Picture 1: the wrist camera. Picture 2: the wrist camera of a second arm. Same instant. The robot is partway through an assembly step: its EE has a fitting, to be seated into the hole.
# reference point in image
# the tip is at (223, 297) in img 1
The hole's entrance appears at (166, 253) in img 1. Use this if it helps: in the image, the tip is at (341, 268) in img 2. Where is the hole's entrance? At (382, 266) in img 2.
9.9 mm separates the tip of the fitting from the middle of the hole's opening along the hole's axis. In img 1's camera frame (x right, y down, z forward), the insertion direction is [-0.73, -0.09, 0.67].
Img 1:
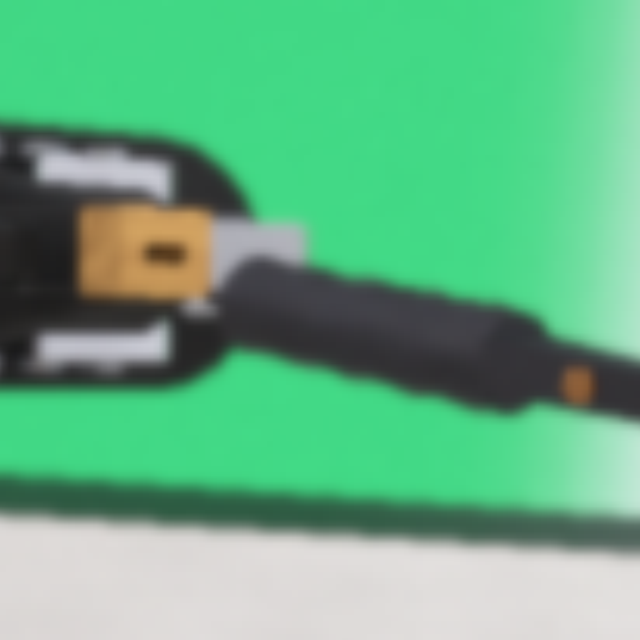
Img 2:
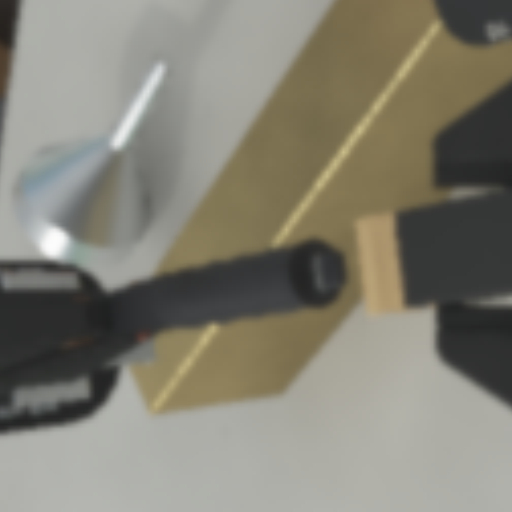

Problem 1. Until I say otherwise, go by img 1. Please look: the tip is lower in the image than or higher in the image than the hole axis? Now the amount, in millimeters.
3.7 mm lower
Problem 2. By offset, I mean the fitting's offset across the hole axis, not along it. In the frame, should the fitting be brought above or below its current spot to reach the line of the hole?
Above
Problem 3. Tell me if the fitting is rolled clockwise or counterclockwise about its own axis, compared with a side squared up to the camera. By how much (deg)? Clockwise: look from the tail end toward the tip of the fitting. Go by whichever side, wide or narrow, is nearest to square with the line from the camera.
Can't tell exactly from this view: probably between 23.0° clockwise and 14.0° counterclockwise. I'd look again from closer, or from another side.
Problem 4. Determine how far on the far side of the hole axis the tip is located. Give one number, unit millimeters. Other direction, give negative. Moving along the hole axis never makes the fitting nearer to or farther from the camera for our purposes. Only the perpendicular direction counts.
-1.0
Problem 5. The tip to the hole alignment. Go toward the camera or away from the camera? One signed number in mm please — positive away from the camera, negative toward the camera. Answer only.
1.0
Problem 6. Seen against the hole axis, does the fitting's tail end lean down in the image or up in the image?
Down
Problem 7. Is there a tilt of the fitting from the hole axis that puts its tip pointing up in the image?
Yes
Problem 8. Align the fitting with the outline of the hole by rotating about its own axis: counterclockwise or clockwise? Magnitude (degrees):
Can't tell exactly from this view: somewhere between 15.0° clockwise and 16.0° counterclockwise. I'd look again from closer, or from another side.
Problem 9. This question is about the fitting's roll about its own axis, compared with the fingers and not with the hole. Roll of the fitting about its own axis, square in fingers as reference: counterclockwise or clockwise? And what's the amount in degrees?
Unclear from this view: probably between 11.0° clockwise and 19.0° counterclockwise. I'd look again from closer, or from another side.
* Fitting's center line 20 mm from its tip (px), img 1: (374, 331)
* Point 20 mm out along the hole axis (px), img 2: (262, 288)
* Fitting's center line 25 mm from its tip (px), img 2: (223, 291)
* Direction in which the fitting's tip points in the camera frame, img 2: [0.65, -0.13, -0.75]
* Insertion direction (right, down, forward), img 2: [0.73, -0.14, -0.67]
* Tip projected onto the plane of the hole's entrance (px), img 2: (403, 257)
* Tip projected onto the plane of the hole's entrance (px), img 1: (156, 294)
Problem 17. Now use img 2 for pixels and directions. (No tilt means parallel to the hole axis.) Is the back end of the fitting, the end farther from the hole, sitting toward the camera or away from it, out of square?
Away from it
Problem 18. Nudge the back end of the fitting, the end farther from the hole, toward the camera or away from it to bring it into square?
Toward the camera
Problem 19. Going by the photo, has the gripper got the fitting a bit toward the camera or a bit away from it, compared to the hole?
A bit away from the camera, 3.8 mm.
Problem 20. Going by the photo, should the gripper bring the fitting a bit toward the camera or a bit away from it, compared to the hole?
A bit toward the camera, 3.8 mm.
